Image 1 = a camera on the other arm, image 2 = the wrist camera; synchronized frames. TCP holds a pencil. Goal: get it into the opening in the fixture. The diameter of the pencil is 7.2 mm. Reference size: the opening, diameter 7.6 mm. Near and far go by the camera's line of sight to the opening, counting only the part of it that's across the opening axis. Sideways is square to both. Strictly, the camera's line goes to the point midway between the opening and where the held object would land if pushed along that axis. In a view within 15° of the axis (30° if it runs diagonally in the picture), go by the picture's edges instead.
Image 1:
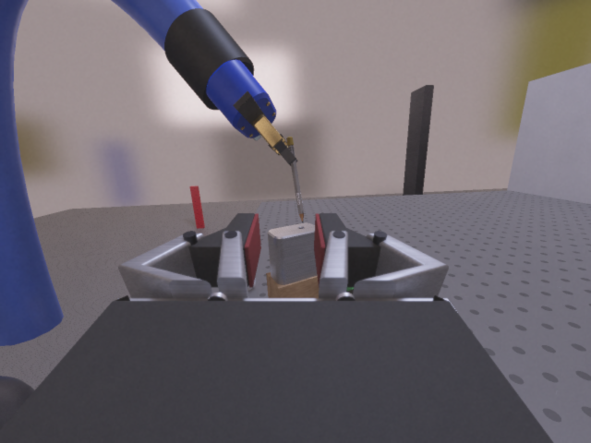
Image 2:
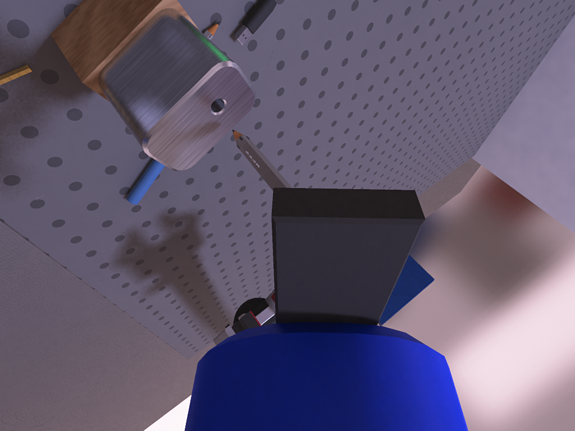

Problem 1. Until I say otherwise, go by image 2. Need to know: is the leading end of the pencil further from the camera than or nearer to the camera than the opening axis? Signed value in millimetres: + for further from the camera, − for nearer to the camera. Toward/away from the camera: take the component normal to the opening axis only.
9.6

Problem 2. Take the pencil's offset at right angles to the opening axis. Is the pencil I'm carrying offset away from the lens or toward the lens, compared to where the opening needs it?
It's offset away from the lens.

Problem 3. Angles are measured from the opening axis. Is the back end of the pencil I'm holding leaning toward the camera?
Yes.

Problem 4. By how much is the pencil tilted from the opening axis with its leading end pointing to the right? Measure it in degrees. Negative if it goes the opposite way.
2

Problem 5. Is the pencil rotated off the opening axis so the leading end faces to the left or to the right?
Right
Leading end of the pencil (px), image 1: (302, 223)
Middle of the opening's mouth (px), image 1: (301, 227)
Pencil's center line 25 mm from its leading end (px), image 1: (299, 202)
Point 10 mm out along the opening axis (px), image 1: (301, 219)
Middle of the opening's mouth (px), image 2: (218, 106)
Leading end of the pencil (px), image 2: (232, 130)
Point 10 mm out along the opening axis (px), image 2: (229, 117)
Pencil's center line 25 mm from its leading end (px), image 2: (254, 155)
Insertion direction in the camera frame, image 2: [-0.60, -0.68, 0.42]
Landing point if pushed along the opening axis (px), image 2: (224, 120)
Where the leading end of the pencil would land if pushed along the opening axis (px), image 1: (303, 230)
